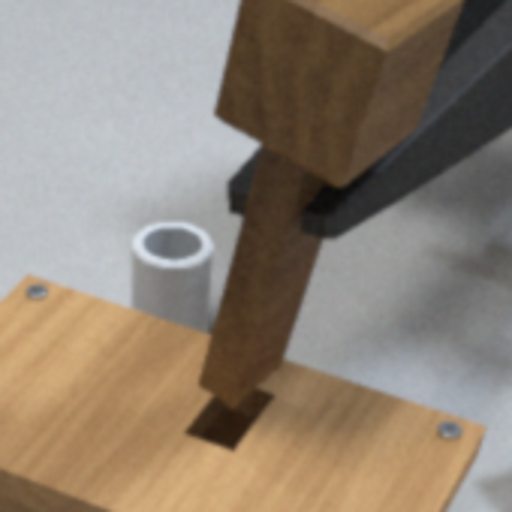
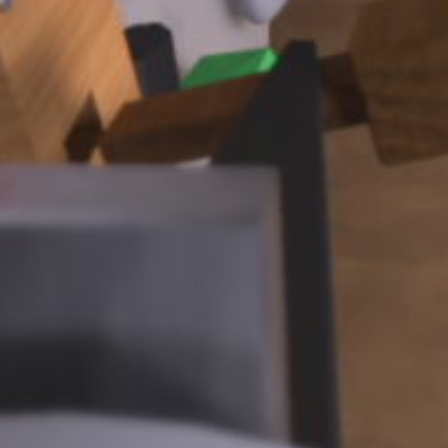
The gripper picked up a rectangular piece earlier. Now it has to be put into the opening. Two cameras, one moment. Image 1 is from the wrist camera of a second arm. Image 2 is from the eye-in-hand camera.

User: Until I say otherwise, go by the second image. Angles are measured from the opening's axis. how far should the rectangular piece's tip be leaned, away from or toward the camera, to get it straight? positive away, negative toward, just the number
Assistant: -5.4°
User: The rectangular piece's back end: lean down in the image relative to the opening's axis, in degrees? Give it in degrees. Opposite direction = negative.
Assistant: -7.6
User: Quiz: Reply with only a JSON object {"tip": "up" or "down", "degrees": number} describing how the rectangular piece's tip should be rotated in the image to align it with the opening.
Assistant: {"tip": "up", "degrees": 7.6}
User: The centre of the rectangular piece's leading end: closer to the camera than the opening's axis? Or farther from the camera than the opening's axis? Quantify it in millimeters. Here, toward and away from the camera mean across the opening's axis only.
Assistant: 2.1 mm closer
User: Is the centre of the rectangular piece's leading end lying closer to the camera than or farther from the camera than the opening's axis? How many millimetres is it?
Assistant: 2.1 mm closer
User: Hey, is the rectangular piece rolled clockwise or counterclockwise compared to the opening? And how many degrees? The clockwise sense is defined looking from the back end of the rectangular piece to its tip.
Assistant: 7.9° clockwise
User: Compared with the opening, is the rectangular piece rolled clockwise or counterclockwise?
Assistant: Clockwise
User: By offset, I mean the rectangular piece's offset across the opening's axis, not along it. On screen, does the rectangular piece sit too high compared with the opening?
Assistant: No
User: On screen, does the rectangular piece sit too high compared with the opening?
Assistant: No
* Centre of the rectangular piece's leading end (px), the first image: [239, 376]
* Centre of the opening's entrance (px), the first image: [230, 413]
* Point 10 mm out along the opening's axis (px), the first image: [234, 370]
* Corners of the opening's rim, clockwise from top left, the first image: [227, 378], [276, 394], [233, 451], [183, 433]
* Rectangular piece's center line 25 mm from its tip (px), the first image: [273, 264]
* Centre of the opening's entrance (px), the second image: [84, 136]
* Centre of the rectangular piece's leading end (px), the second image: [116, 140]
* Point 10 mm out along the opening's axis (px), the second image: [134, 132]
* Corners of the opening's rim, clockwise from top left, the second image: [91, 88], [104, 130], [77, 187], [62, 143]
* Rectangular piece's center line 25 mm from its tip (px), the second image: [237, 112]
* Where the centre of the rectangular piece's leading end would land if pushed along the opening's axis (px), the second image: [80, 142]
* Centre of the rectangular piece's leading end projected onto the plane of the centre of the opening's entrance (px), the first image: [236, 407]
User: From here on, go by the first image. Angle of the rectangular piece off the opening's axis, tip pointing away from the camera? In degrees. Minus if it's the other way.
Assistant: 3.3
